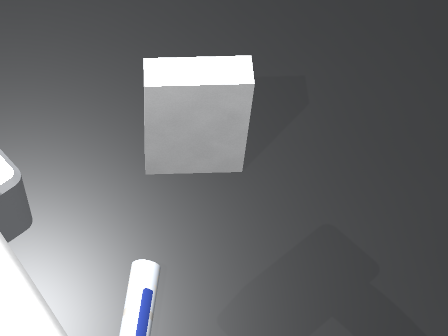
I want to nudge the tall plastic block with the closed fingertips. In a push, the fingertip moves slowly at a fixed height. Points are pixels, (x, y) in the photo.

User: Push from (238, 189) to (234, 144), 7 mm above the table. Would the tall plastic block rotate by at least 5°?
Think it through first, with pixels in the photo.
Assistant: In the photo, it goes mostly up.
The center of mass is at (195, 118). Projected to the push's height, it's at (193, 153).
The push's line passes right of the center of mass.
Pushing up, right of the center of mass, turns it counterclockwise.
Answer: Yes
